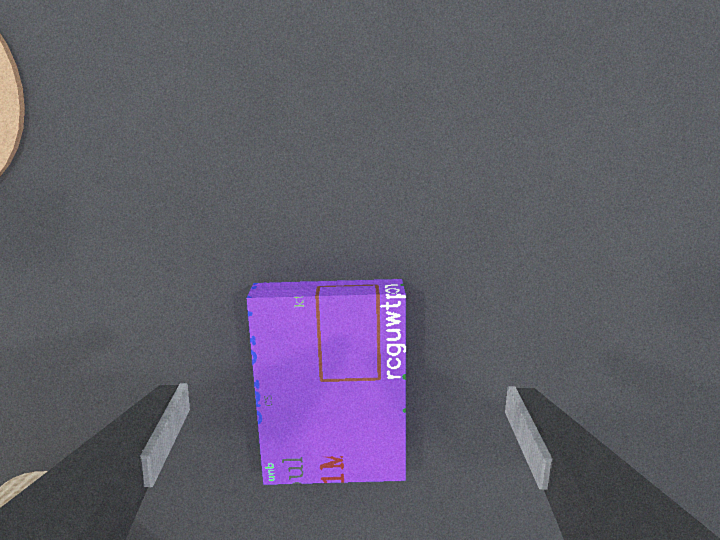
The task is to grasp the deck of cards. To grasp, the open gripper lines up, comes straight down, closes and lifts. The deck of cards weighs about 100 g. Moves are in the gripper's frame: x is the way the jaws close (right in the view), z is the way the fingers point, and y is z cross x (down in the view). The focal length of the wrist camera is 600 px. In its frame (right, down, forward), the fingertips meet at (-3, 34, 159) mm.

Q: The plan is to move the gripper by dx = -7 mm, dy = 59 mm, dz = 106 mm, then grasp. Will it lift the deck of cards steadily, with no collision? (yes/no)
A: yes

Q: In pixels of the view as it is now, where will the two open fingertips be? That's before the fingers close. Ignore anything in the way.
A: (242, 390) and (423, 392)

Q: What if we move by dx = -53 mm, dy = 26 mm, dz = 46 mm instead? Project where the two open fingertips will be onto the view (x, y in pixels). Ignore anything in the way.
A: (74, 392) and (315, 394)

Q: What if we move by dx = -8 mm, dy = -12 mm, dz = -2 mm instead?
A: (150, 359) and (478, 362)

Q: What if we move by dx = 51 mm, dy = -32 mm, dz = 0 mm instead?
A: (384, 283) and (719, 287)

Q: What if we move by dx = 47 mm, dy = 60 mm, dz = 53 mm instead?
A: (361, 466) and (580, 467)

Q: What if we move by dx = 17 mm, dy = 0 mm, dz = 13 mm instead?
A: (260, 372) and (552, 375)

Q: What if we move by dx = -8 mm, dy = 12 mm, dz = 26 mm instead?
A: (189, 387) and (458, 389)
